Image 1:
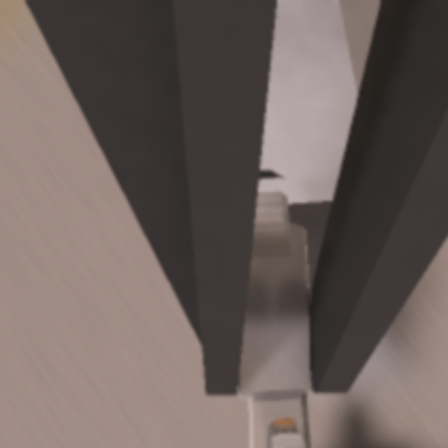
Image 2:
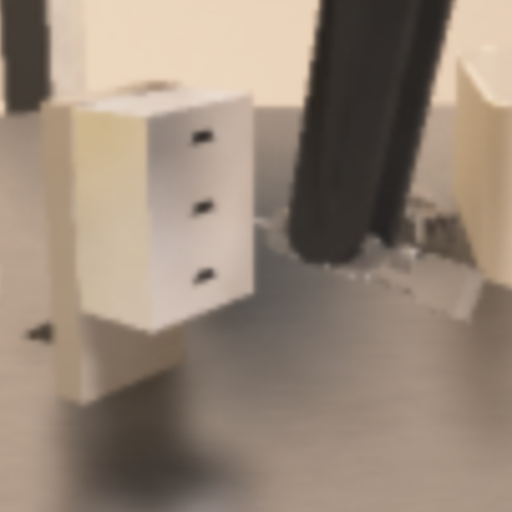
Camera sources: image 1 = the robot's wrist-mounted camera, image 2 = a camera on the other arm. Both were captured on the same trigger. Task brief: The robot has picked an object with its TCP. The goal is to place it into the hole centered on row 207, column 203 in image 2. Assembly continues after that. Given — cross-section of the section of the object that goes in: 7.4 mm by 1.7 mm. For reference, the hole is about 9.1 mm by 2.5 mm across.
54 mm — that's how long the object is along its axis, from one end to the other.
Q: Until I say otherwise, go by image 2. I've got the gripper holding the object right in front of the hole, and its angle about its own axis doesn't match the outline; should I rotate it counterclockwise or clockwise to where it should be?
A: Rotate it 24° counterclockwise.

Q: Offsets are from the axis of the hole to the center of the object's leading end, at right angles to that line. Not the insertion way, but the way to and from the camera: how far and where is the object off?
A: 7 mm too far from the camera

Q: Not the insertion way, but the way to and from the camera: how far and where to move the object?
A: 7 mm closer to the camera

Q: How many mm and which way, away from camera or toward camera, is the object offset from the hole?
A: 7 mm away from the camera.

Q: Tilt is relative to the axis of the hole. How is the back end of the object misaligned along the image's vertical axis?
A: Tilted down

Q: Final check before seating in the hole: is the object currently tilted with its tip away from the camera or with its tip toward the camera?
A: It is tilted with its tip 9° toward the camera.

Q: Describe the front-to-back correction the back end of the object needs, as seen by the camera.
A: Leaning toward the camera

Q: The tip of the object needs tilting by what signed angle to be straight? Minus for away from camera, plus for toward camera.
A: -9°
